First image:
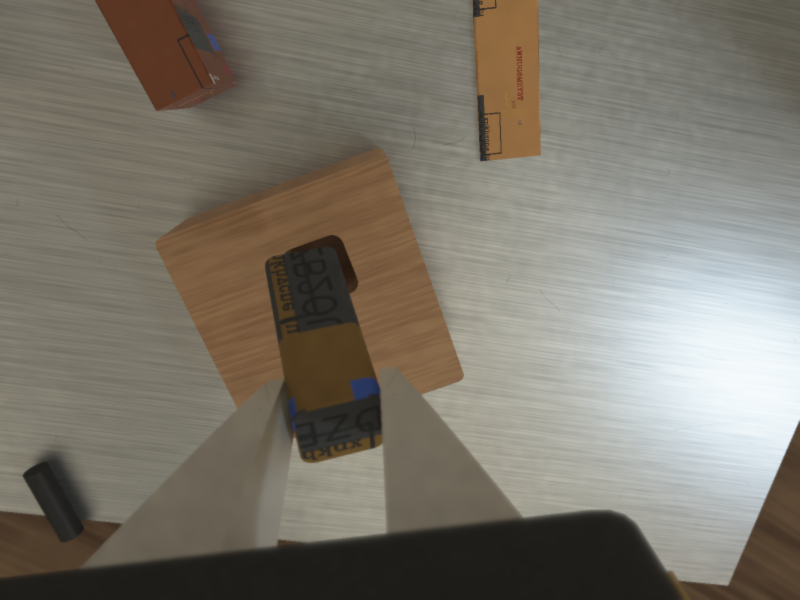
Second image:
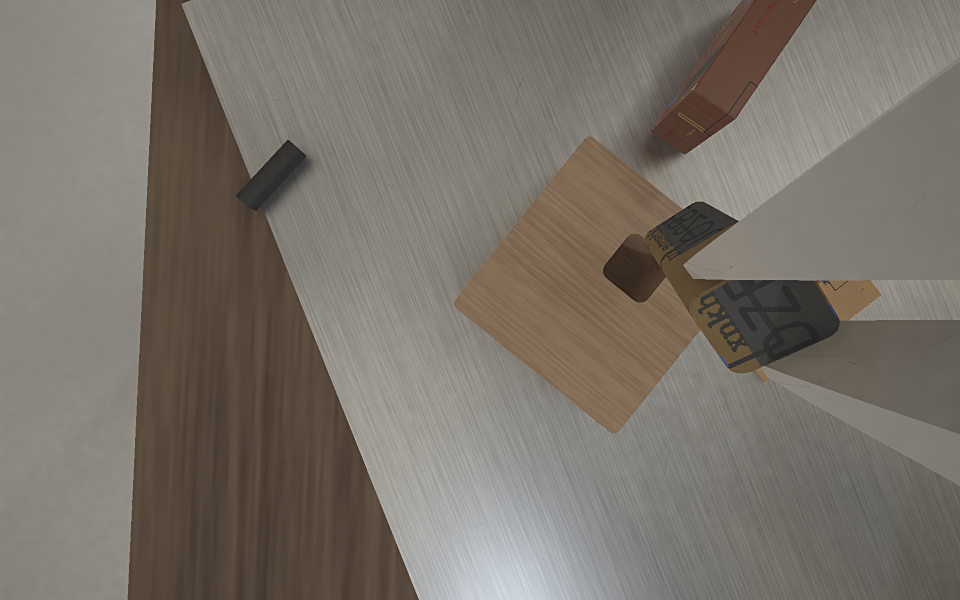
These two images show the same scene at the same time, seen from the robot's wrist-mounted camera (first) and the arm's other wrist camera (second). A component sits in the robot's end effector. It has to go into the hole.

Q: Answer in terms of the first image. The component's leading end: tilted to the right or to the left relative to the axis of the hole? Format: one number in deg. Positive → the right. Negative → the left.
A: -19
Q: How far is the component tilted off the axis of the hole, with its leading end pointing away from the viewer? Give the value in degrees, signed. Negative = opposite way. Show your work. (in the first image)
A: Leading end at [304, 278]
50 mm back along its center line: [335, 407]
If it were straight, that would be at [283, 342]
The difference has a component of 59.4 px away from the viewer
At about 3.92 px/mm, that's 59.4 / 3.92 = 15.2 mm
Its back end leans asin(15.2 / 50) = 18° that way, so its leading end points toward the viewer
So: -18
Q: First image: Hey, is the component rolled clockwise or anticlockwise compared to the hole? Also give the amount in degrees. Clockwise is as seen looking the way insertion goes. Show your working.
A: Across its leading end, its midline runs from [270, 284] to [337, 271]
Matched to the hole, that would run from [272, 290] to [335, 265]
So it's rolled about 14° clockwise
So: clockwise, 14 deg
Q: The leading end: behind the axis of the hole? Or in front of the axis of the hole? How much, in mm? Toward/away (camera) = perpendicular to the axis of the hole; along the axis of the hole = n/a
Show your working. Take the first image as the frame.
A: The first image: leading end at [304, 278], hole at [320, 271]
The second image: leading end at [687, 242], hole at [637, 268]
Let g be the gap along the axis, d the offset away from the first image's camera, and s the offset to the right in the first image
s ≈ -4.6 mm
In the first image it looks 3.1 mm out along the axis: 0.28 g + 0.96 d + 0.04 s = 3.1
In the second image it looks 16.3 mm out along the axis: 0.38 g - 0.92 d + 0.05 s = 16.3
Solving: g = 30.4 mm, d = -5.4 mm
So: in front, 5.4 mm
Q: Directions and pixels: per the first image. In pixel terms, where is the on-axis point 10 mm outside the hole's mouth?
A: [318, 279]
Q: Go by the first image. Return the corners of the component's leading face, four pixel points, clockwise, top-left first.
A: [264, 257], [333, 245], [340, 296], [275, 309]
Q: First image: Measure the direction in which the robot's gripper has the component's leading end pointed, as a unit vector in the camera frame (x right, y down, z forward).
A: [-0.27, -0.65, 0.71]
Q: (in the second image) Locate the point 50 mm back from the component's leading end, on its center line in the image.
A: [748, 303]
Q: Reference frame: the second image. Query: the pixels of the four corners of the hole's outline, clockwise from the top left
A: [633, 229], [676, 263], [641, 306], [598, 272]
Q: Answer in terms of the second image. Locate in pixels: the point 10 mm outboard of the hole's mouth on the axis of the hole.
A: [648, 265]
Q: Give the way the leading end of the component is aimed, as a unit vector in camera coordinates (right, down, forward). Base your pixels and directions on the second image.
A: [0.21, -0.39, 0.90]
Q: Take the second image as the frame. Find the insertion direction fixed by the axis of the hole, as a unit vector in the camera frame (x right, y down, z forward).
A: [0.00, 0.00, 1.00]
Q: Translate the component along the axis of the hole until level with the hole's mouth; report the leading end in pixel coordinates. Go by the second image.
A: [648, 253]
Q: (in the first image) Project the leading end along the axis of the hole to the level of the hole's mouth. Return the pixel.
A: [312, 253]
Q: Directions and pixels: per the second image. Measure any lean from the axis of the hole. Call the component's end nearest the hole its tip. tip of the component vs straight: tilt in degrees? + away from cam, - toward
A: +18°
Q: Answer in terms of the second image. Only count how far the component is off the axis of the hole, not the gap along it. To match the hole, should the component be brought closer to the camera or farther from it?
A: Closer
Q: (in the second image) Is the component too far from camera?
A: Yes
